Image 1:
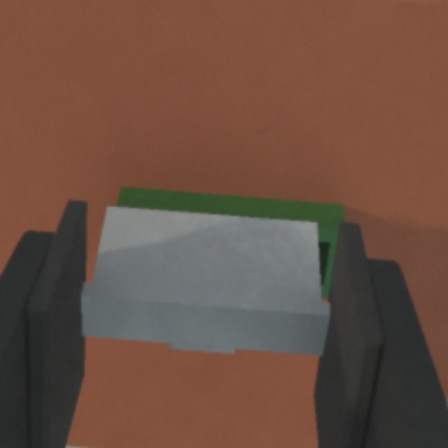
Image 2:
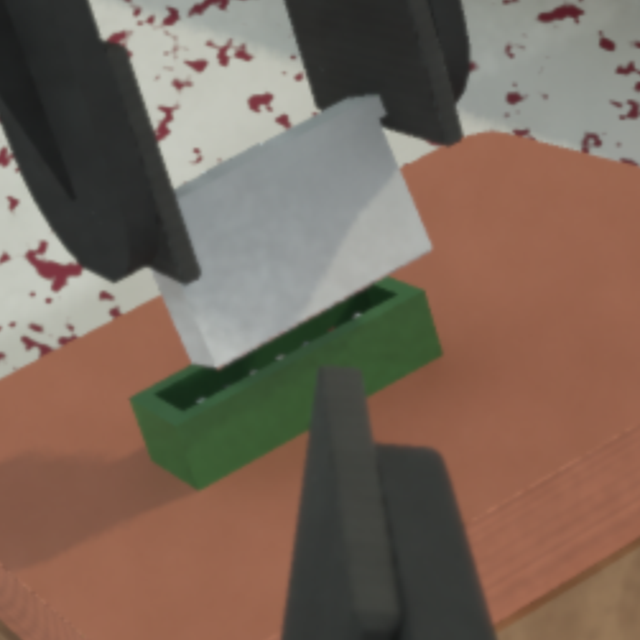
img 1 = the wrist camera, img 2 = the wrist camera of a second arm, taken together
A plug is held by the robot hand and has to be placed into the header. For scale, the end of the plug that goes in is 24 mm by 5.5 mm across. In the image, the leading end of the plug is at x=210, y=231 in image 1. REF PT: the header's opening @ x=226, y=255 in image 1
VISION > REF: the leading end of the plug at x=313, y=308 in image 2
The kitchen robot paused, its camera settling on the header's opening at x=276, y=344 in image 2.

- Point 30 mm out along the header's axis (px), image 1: x=219, y=408
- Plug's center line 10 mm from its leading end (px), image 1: x=205, y=290
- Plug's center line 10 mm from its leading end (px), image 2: x=271, y=210
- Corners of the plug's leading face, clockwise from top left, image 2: x=193, y=366, x=404, y=250, x=433, y=251, x=217, y=369
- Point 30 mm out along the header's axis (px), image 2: x=181, y=54
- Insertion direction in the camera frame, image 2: [0.33, 0.85, 0.40]
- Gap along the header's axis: 4 mm
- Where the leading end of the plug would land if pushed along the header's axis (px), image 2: x=326, y=347
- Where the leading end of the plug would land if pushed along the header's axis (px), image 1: x=211, y=214

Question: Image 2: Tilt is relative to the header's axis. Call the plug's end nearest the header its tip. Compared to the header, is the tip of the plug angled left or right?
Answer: Right.

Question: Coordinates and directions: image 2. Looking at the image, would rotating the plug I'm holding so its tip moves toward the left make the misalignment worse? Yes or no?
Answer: No

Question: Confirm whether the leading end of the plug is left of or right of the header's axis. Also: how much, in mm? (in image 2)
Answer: 4 mm right

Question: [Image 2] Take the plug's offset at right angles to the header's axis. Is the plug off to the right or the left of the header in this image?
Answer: The right

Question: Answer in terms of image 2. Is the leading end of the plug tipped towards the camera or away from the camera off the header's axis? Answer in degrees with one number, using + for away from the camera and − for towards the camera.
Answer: -11

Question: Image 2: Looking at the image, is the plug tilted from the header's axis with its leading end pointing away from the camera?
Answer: No

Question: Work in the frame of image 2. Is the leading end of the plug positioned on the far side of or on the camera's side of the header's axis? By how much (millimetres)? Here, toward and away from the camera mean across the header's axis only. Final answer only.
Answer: 4 mm to the camera's side

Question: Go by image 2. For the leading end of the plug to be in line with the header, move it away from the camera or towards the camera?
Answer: Away

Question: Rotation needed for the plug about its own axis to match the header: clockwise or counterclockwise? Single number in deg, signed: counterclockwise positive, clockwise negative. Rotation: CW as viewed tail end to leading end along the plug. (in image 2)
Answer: 0

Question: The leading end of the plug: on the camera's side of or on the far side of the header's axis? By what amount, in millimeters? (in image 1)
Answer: 5 mm to the camera's side

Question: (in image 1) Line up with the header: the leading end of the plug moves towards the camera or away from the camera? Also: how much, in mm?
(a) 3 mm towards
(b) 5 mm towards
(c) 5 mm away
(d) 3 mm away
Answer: c

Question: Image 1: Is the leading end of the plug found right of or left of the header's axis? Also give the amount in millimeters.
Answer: 2 mm left

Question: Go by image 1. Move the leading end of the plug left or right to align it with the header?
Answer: Right
